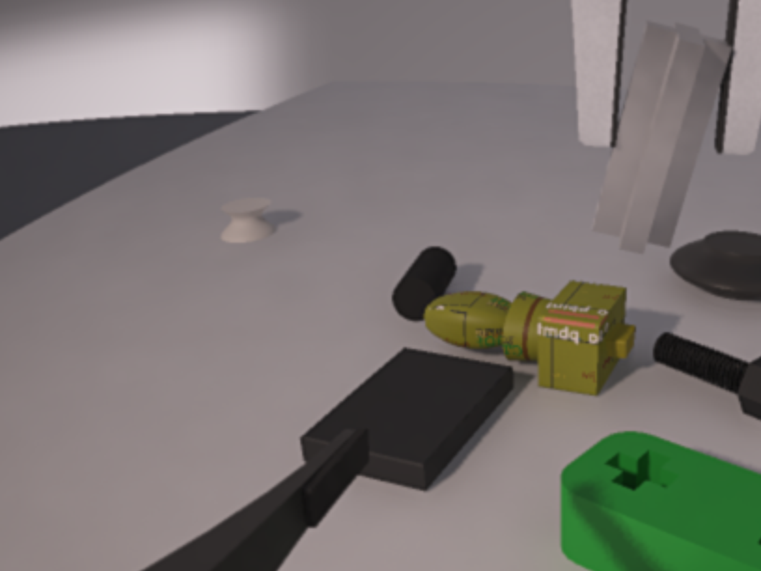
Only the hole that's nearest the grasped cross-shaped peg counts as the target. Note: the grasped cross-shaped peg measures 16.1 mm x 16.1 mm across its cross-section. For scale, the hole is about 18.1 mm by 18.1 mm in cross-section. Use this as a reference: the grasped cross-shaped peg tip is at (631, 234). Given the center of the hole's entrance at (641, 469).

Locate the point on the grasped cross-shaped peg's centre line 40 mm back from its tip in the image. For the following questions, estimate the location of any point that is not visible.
(684, 48)

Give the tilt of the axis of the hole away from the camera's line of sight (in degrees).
57 deg

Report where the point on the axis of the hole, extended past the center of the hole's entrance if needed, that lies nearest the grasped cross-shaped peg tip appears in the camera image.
(659, 220)

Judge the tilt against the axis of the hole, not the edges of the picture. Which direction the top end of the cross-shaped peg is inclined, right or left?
It is inclined to the right.

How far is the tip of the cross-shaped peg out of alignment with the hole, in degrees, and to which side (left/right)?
11 degrees, left

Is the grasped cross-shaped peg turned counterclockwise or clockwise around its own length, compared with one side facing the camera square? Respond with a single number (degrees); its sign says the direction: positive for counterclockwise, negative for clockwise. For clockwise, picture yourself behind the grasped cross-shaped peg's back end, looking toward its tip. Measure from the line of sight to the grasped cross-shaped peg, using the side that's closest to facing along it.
7

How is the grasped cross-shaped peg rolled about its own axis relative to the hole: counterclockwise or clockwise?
Counterclockwise

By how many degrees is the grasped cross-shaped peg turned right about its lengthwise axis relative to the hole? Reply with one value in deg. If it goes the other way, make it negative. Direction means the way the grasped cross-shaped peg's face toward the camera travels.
34

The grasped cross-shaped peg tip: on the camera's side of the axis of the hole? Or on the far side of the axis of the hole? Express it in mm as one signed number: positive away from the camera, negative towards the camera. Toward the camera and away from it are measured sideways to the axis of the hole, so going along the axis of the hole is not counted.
-11.3

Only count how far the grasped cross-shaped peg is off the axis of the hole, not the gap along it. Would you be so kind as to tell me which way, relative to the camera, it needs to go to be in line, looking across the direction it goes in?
Away from the camera

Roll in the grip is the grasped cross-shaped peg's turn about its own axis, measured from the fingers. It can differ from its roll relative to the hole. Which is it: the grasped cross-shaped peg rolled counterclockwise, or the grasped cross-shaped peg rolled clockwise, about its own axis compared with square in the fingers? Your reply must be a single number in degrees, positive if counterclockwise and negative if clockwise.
-1

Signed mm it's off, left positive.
5.7 mm

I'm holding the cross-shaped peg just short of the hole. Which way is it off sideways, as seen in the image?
Left.

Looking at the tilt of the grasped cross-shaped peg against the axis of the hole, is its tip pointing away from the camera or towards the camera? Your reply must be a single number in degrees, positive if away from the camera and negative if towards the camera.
7

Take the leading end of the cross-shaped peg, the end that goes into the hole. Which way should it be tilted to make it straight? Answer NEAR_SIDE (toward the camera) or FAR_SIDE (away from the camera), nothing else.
NEAR_SIDE
